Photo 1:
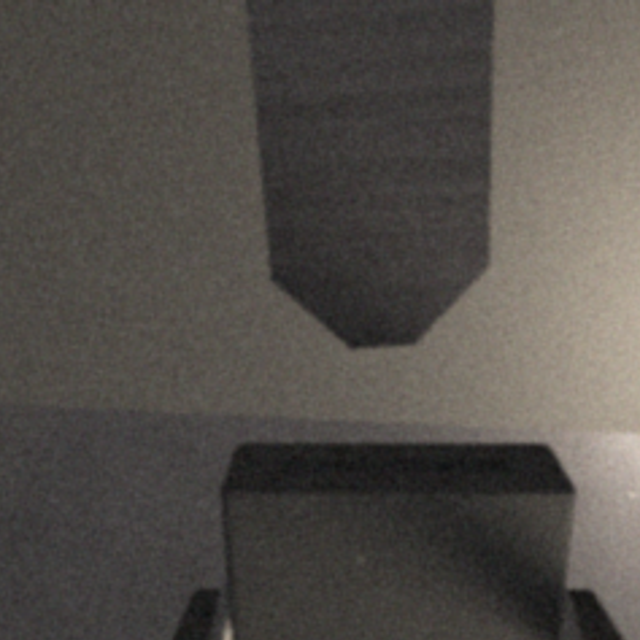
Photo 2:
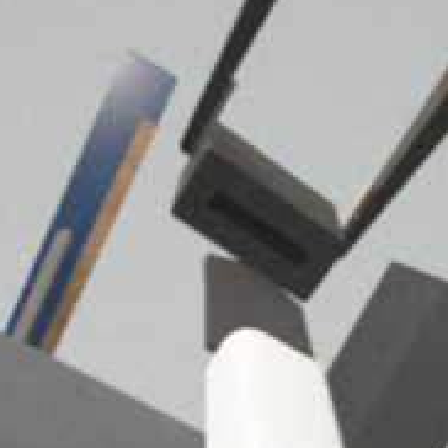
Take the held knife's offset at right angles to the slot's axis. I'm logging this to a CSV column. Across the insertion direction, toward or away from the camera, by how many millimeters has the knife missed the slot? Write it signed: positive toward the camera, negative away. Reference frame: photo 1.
-5.3

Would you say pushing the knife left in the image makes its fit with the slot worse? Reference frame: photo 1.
Yes

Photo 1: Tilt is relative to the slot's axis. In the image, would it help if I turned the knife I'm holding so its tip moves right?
No

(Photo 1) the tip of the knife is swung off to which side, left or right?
right
